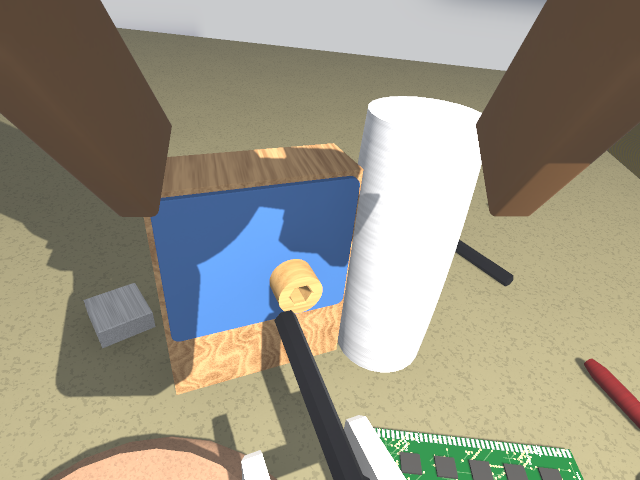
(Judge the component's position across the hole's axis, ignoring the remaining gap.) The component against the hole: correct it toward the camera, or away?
toward the camera

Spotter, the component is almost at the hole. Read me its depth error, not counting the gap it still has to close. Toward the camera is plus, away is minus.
-5 mm

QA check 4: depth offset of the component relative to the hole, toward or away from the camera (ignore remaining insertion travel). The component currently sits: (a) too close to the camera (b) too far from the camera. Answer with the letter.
b

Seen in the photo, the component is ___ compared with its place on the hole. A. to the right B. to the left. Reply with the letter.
B

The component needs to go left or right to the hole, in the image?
Right

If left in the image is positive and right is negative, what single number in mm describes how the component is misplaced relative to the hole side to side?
+9 mm

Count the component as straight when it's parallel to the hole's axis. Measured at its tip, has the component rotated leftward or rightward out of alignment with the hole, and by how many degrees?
Rightward, 4°

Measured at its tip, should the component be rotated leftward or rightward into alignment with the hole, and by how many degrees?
Leftward, 4°

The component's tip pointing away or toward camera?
toward

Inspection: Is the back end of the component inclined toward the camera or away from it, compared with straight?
The back end is inclined 8° away from the camera.
